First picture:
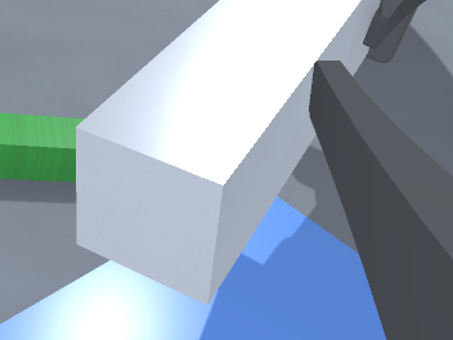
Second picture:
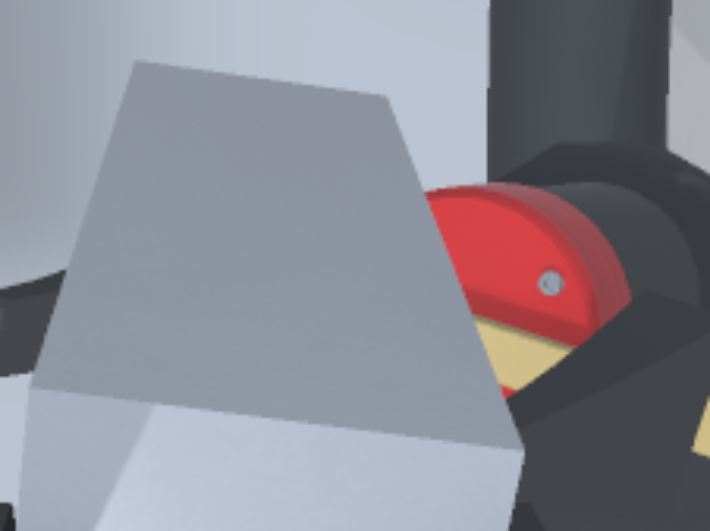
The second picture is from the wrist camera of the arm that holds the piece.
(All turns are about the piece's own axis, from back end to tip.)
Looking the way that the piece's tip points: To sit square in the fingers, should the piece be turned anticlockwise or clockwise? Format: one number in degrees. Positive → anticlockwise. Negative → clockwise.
8
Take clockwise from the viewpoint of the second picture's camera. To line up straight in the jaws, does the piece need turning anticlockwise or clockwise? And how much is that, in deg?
8° anticlockwise
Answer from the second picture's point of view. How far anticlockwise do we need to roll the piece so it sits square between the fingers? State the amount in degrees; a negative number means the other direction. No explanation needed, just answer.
8
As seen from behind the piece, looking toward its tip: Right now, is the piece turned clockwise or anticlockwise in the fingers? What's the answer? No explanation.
clockwise
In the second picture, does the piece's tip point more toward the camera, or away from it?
away
